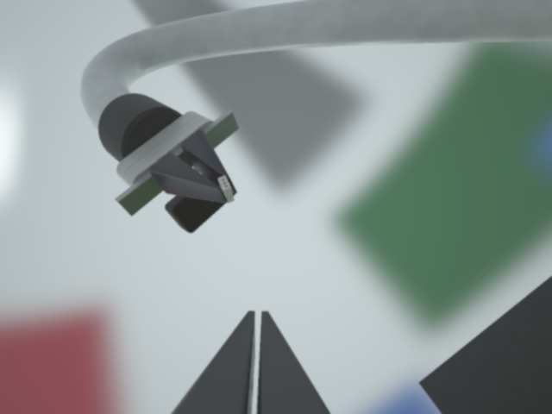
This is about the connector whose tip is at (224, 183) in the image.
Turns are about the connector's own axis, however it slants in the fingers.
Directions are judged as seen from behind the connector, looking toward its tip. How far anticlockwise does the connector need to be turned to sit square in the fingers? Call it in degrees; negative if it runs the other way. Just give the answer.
-20
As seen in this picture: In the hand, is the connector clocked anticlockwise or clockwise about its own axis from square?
Clockwise
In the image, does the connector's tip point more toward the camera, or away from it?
Toward
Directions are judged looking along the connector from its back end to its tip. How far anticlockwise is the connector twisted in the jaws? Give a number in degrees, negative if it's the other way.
+20
